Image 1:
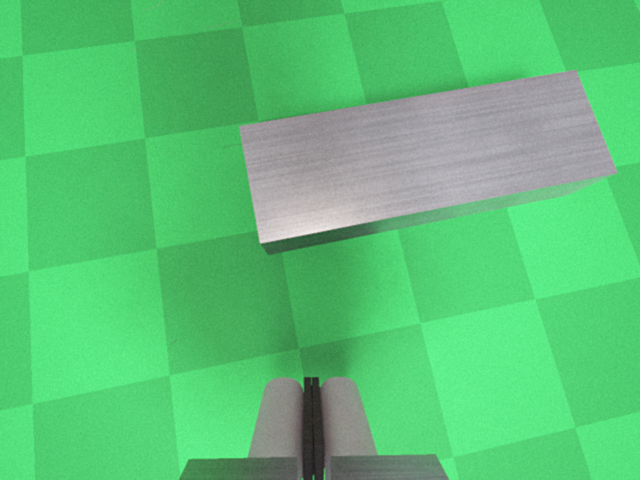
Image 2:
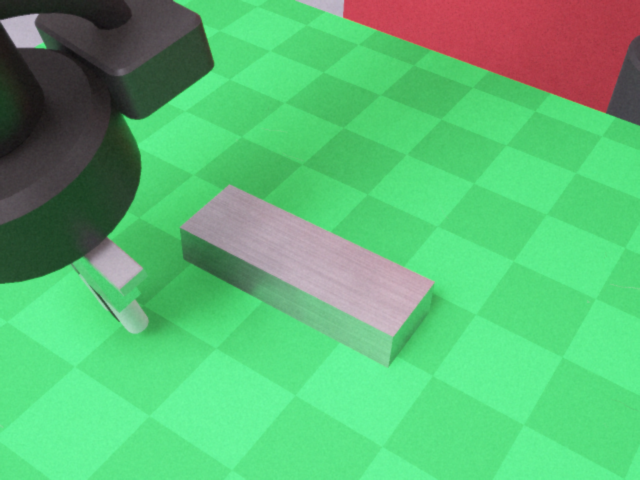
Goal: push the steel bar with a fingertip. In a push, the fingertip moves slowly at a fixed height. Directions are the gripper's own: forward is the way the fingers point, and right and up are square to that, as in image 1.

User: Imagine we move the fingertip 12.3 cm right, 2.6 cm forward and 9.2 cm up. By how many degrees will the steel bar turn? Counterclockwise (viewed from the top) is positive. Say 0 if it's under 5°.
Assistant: 14
